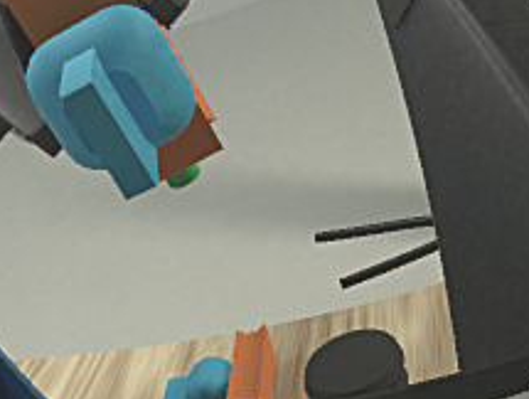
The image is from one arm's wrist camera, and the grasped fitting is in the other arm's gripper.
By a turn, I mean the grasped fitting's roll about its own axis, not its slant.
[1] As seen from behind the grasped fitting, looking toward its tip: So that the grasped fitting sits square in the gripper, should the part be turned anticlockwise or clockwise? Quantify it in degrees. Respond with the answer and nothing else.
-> 18.6 degrees clockwise
